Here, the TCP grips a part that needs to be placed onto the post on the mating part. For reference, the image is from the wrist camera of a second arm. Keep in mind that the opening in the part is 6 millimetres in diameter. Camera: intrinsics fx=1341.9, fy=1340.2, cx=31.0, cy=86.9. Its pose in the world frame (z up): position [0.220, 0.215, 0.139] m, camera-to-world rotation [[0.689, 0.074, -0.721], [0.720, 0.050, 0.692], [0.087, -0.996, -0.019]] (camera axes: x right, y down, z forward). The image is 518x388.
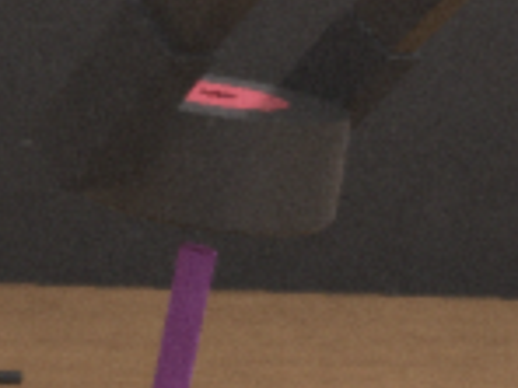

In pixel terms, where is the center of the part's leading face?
[201, 199]
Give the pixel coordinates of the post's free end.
[198, 248]
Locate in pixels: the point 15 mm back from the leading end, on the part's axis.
[215, 101]
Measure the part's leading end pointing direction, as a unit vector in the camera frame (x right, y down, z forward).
[-0.13, 0.98, 0.16]
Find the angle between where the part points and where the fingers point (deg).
35°
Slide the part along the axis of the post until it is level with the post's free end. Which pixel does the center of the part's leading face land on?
[191, 245]
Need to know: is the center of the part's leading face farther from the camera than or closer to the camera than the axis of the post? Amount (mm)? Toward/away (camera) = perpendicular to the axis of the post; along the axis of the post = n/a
Hard to tell from this view: somewhere between 5.0 mm closer and 6.0 mm farther. I'd look again from closer, or from another side.
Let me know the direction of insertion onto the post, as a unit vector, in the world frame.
[-0.13, 0.00, -0.99]
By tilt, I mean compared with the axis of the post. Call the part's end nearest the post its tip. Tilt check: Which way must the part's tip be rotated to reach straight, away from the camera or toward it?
The tip must be rotated 3° toward the camera.
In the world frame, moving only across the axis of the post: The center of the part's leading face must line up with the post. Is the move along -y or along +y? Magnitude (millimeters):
-y, 0.1 mm
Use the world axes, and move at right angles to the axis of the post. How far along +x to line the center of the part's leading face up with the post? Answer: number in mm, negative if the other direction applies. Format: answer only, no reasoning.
1.4
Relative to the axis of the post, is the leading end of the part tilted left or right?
right
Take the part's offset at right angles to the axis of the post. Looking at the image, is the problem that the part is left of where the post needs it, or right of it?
It's left of it.
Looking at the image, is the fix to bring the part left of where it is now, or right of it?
The fix is to bring it right.
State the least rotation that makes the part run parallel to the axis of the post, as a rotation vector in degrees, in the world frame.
[-4, 0, 1]
